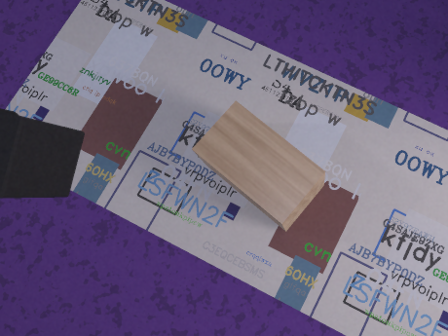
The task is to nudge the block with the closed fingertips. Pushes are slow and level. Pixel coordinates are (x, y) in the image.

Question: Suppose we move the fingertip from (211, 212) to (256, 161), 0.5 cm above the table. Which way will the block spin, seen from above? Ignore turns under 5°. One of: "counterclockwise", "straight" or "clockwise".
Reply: clockwise
